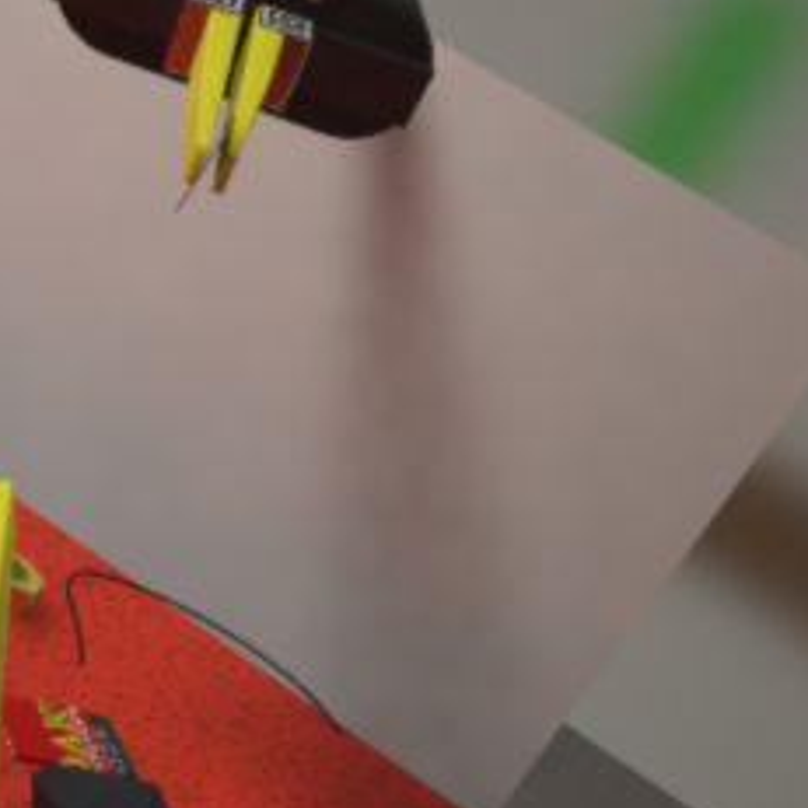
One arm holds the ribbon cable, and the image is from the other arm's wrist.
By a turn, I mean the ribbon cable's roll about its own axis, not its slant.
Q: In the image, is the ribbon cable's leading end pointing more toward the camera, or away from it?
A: Toward
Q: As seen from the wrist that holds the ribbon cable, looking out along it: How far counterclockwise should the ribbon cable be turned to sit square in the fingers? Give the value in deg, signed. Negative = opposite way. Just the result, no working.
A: -13.2
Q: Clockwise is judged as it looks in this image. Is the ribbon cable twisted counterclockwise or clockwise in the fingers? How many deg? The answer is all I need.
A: Clockwise, 13.2°
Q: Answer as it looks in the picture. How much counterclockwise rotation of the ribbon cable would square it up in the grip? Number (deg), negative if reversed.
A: 13.2
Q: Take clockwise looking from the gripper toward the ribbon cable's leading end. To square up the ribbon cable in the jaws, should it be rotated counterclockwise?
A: No
